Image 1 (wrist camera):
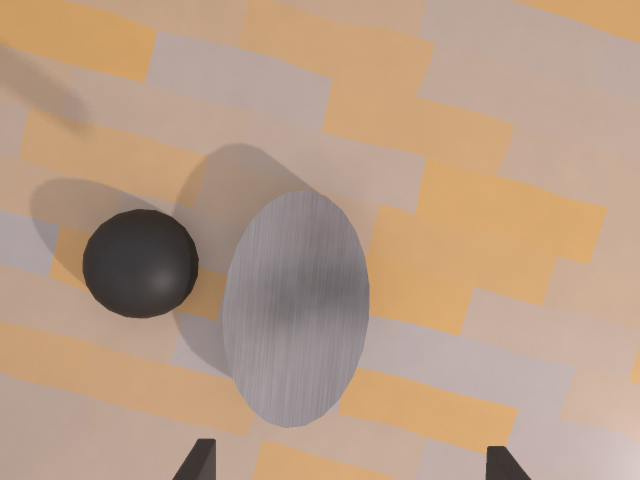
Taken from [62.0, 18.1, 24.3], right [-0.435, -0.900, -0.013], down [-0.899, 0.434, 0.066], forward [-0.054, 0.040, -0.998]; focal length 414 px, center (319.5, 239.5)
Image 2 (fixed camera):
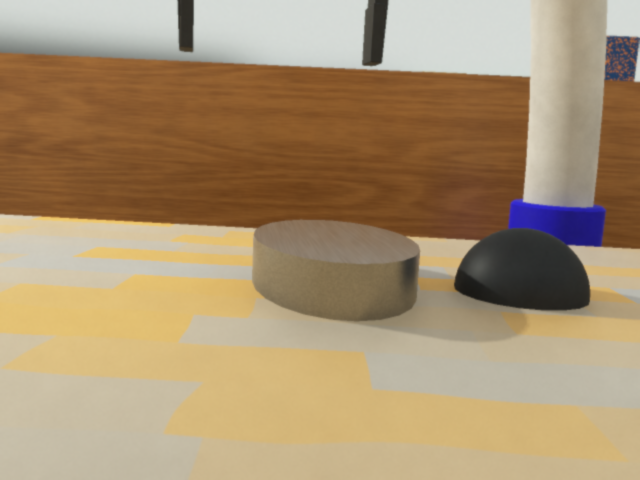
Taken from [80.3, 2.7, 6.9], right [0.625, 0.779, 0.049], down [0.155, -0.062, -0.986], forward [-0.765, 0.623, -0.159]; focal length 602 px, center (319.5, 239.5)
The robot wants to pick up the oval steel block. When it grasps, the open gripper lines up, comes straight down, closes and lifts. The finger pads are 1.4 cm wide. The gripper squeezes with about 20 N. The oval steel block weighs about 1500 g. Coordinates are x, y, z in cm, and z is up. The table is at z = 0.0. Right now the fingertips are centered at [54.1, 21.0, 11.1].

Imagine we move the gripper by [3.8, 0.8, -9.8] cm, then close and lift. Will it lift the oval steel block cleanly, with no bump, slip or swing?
Yes.
